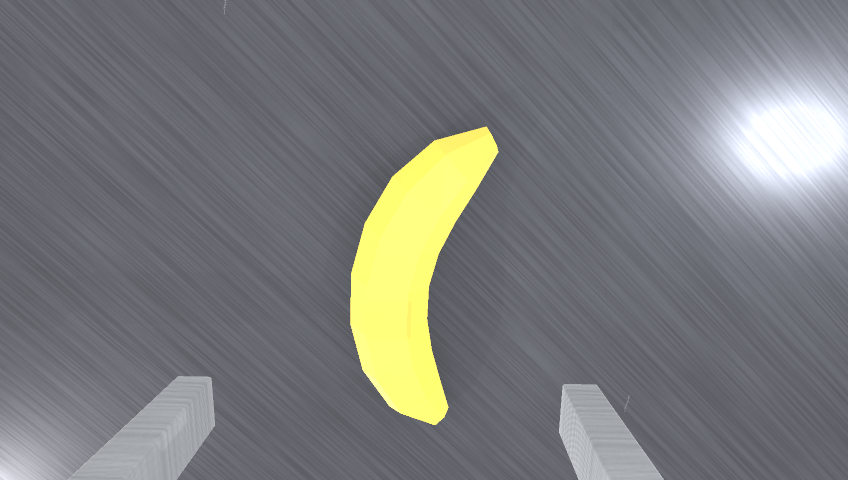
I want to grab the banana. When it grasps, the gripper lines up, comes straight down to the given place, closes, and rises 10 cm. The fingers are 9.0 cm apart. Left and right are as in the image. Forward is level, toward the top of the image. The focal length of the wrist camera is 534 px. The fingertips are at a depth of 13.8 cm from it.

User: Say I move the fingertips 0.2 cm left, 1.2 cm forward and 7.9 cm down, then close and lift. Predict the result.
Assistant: It's held firmly, and lifts cleanly.

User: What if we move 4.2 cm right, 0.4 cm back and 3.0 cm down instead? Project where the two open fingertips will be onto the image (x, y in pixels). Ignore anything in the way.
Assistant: (384, 364) and (672, 370)

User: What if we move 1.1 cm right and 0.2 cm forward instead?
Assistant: (253, 394) and (602, 401)
